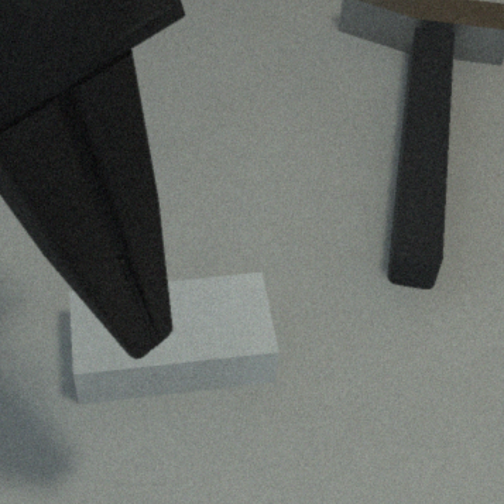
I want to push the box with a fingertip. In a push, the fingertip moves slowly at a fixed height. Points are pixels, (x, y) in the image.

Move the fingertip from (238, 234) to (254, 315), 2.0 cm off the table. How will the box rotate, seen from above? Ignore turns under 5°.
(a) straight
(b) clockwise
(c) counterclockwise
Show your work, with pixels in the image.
In the image, it goes mostly down.
The center of mass is at (172, 336). Projected to the push's height, it's at (172, 328).
The push's line passes right of the center of mass.
Pushing down, right of the center of mass, turns it clockwise.
Answer: b
